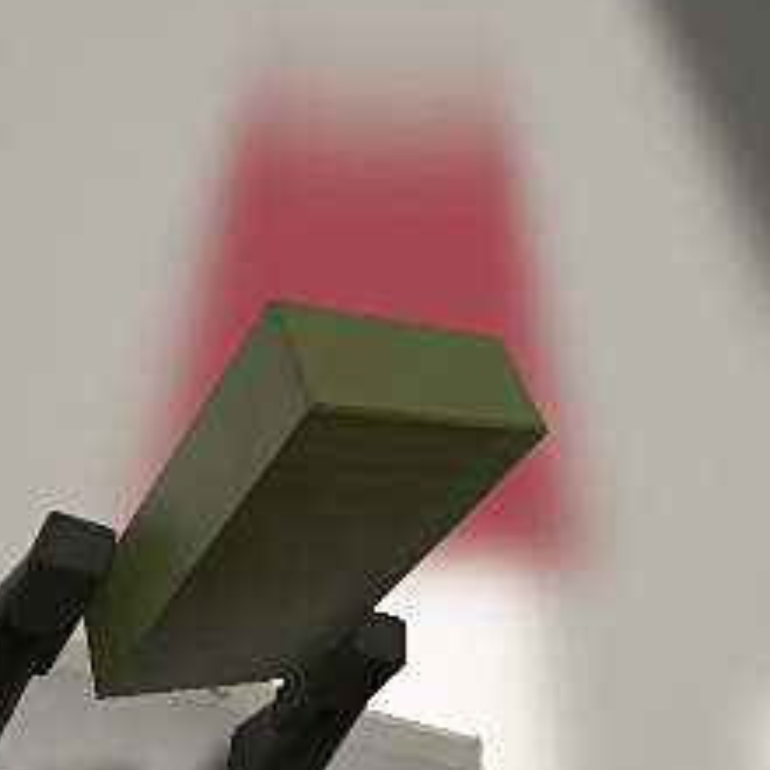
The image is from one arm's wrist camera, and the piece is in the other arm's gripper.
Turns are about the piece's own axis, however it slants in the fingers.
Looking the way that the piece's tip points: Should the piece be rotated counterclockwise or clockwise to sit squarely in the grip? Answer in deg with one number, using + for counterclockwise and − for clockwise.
21.0
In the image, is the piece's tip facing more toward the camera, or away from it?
Toward
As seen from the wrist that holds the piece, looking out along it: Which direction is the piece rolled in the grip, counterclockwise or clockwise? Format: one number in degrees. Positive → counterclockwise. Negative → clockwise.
-21.0
